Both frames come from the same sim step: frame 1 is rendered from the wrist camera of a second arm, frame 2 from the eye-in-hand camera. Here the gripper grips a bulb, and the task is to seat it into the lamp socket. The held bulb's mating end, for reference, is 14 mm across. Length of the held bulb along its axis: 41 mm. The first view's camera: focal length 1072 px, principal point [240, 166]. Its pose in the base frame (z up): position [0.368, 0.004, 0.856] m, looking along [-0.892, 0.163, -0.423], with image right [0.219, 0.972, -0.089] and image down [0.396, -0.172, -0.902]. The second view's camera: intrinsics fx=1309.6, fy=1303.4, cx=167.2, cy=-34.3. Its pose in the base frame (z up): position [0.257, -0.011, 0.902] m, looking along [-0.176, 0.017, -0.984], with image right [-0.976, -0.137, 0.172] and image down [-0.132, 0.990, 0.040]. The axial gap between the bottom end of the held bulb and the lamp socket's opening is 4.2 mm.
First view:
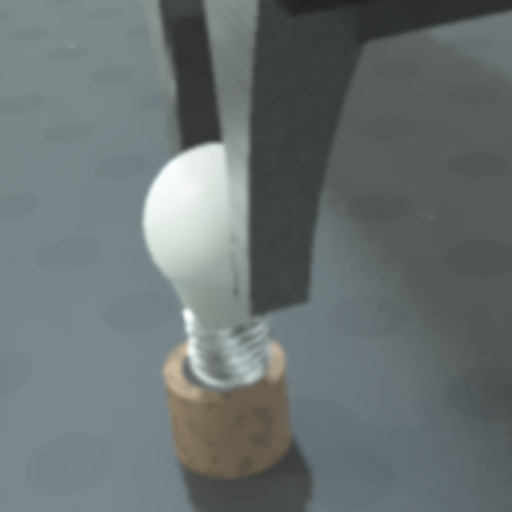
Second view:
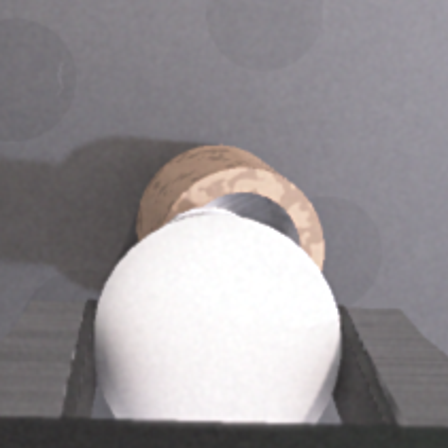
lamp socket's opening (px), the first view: [224, 364]
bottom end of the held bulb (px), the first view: [231, 359]
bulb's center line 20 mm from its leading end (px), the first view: [226, 268]
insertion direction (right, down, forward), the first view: [0.09, 0.90, 0.42]
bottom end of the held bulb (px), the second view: [207, 262]
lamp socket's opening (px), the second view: [241, 252]
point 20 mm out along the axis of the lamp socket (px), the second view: [283, 300]
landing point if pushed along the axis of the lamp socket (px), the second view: [200, 253]
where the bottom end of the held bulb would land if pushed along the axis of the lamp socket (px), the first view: [233, 380]
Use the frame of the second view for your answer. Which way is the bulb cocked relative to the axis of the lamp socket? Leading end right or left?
right
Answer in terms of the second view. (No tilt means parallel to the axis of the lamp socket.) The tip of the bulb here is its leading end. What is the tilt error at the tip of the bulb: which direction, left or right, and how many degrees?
Right, 10.0°
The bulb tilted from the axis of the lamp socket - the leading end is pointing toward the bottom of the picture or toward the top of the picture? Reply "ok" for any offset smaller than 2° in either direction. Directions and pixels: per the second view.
ok
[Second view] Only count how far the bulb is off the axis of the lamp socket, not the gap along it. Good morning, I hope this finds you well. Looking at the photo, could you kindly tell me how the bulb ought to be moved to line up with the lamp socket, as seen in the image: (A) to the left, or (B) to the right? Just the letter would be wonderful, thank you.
B
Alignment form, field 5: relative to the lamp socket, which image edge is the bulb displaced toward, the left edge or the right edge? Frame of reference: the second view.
Left edge
